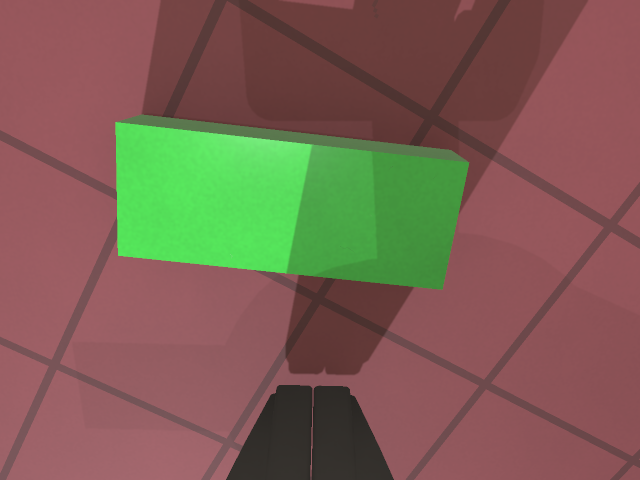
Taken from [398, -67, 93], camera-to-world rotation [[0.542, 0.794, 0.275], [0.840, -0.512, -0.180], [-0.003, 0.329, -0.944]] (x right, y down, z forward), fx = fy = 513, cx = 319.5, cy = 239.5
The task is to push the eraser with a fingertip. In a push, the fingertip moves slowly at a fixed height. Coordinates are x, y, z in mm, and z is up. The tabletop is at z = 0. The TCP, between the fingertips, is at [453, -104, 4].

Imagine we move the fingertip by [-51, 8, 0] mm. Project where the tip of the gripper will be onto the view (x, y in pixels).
[194, 174]

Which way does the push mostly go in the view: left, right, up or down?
up

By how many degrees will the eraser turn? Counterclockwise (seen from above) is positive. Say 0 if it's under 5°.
-30
